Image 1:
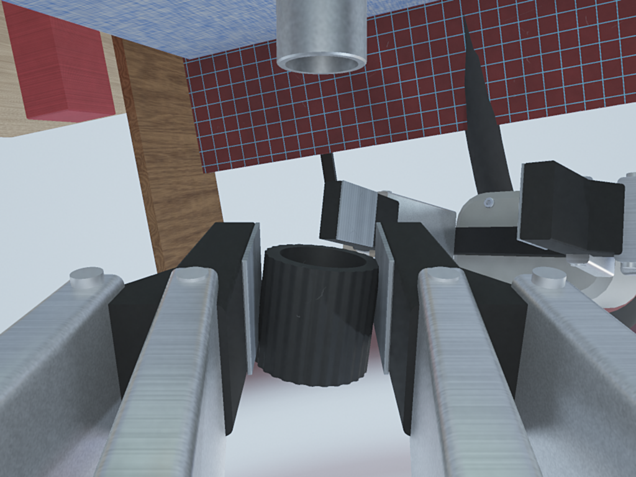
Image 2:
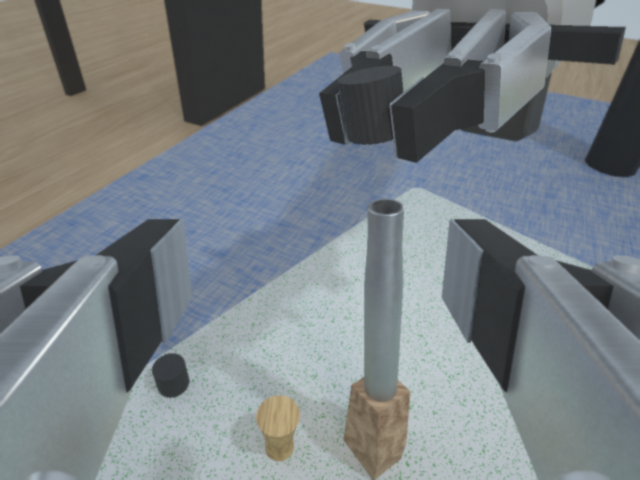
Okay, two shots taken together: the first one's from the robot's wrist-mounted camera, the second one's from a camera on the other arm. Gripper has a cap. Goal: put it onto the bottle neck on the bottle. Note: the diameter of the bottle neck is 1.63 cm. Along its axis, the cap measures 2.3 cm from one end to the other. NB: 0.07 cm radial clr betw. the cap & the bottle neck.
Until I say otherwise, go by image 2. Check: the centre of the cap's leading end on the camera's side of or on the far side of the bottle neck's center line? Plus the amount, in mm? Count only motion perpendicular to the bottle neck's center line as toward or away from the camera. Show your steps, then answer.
Image 2: leading end at [377, 133], bottle neck at [385, 206]
Image 1: leading end at [323, 256], bottle neck at [321, 64]
Let g be the gap along the axis, d the offset away from image 2's camera, and s the offset to the right in image 2
s ≈ -4.3 mm
In image 2 it looks 28.6 mm out along the axis: 0.88 g + 0.47 d + 0.01 s = 28.6
In image 1 it looks 36.8 mm out along the axis: 0.98 g - 0.18 d - 0.13 s = 36.8
Solving: g = 35.8 mm, d = -6.2 mm
Answer: Camera's side, 6.2 mm
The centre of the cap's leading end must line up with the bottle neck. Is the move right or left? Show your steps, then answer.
Leading end at [377, 133], bottle neck at [385, 206]
Gap along the axis ≈ 35.9 mm
Pushed straight on, it lands at [375, 213]
Its miss has a component of 10.0 px left
Scale that way ≈ 2.3 px/mm
Offset = 10.0 / 2.3 = 4.3 mm
Answer: Right
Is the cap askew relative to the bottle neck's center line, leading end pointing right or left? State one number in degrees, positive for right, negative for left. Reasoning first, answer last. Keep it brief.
Leading end at [377, 133]
20 mm back along its center line: [369, 81]
If it were straight, that would be at [377, 80]
The difference has a component of 8.0 px left
At about 2.73 px/mm, that's 8.0 / 2.73 = 2.9 mm
Its back end leans asin(2.9 / 20) = 8° that way, so its leading end points right
Answer: 8
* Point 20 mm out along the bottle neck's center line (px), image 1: [321, 176]
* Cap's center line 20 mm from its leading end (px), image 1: [312, 350]
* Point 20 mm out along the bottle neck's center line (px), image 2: [387, 164]
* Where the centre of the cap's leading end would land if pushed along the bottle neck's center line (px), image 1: [322, 74]
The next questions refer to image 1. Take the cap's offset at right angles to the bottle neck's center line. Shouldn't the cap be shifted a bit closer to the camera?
Yes
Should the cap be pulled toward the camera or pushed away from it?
pulled
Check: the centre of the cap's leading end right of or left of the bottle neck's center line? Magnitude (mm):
Right, 0.2 mm
